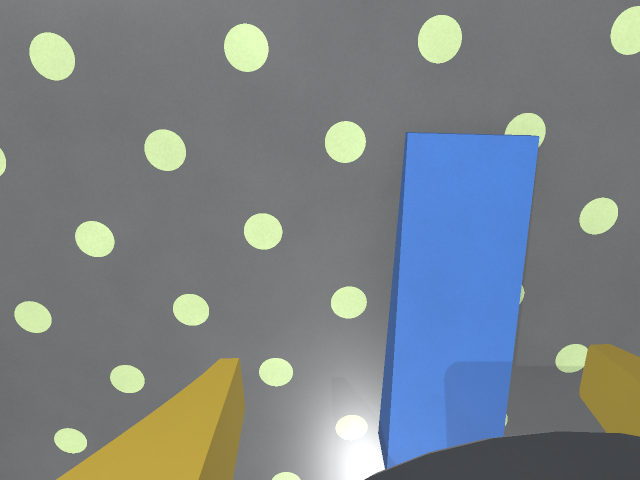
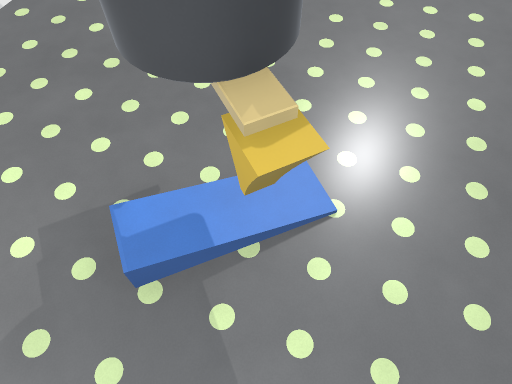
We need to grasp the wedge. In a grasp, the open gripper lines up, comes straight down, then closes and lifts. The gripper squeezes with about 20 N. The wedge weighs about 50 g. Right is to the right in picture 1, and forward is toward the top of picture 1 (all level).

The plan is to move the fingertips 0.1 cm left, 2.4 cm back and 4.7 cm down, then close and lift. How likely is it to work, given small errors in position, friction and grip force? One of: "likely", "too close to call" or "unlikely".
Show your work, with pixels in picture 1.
Open fingertips: (263, 353) and (488, 345)
Their height above the table: 0.4 cm
Way in: a finger hits the wedge at (499, 377).
Answer: unlikely

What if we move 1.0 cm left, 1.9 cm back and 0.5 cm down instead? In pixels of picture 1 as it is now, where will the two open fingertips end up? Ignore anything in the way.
(209, 432) and (518, 420)

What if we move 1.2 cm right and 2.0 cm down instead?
(296, 335) and (583, 325)

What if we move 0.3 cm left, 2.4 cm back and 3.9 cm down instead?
(254, 367) and (491, 358)

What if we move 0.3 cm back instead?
(243, 392) and (581, 379)
